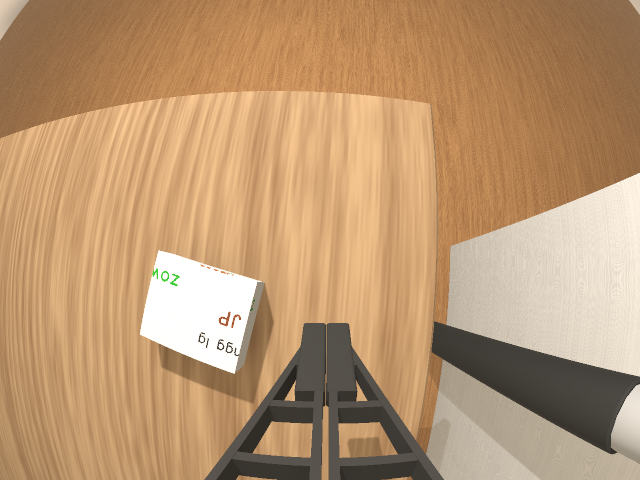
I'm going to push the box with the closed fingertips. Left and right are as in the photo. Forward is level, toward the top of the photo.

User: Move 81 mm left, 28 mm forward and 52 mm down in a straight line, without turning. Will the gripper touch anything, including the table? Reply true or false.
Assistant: true
